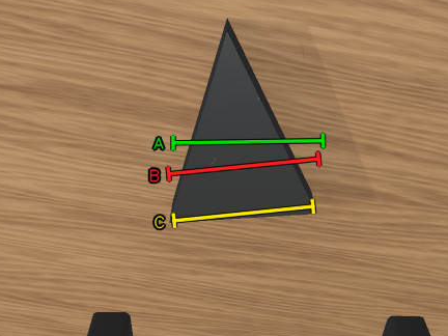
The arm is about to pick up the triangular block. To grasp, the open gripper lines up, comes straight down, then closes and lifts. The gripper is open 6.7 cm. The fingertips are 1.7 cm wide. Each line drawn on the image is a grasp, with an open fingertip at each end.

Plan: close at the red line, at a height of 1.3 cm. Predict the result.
It's held firmly, and lifts cleanly.
